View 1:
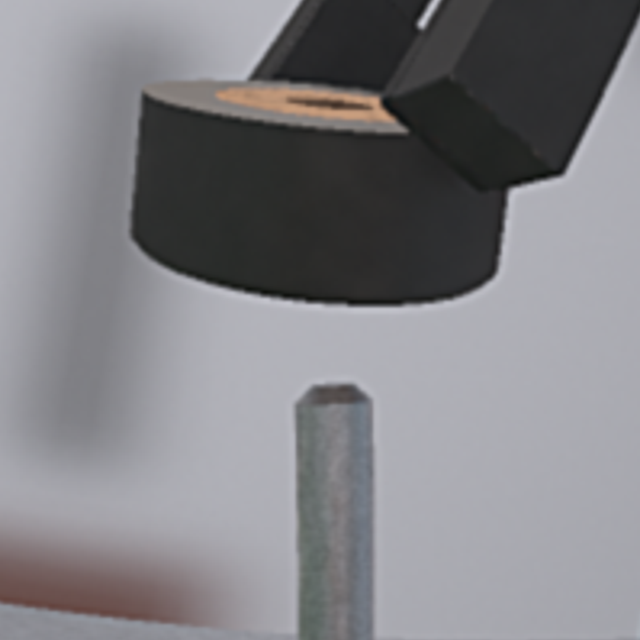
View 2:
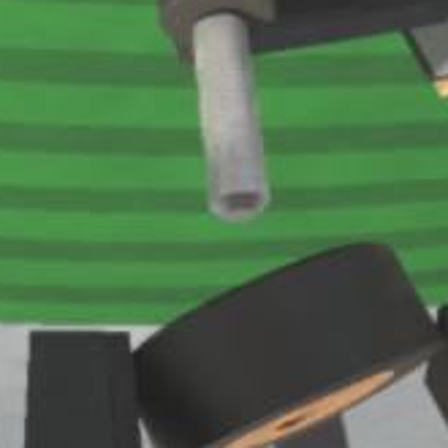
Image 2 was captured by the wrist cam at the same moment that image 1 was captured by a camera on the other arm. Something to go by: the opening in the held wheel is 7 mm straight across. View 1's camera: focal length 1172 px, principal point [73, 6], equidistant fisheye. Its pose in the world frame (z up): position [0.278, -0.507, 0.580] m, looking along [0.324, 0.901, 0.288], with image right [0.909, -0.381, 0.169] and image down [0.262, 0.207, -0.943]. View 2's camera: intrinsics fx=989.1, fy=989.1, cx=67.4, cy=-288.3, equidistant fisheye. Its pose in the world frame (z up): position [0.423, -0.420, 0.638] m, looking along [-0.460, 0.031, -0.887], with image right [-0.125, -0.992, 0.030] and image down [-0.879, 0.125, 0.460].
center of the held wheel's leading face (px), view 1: [313, 255]
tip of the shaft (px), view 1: [333, 384]
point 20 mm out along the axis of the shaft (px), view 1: [323, 139]
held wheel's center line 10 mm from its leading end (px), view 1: [327, 131]
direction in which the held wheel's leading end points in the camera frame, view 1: [-0.08, 1.00, 0.04]
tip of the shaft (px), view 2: [240, 215]
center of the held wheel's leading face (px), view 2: [257, 312]
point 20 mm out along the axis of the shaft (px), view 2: [259, 397]
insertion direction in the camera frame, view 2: [-0.01, -0.62, 0.79]
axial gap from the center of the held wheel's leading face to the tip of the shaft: 10 mm
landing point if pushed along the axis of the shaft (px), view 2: [247, 221]
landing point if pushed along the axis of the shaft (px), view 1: [317, 386]
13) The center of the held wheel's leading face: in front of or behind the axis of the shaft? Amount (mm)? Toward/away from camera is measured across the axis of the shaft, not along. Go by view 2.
2 mm behind
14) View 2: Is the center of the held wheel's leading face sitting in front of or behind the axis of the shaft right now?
behind
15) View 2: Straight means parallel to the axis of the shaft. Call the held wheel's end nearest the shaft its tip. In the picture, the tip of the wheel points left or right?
left
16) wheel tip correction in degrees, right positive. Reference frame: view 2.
18
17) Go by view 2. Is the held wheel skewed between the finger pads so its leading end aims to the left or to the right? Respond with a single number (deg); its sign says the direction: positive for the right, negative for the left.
-19
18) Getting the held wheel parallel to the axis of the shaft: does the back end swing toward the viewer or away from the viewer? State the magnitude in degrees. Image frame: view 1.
17° away
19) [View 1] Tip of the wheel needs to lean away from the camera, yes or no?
No
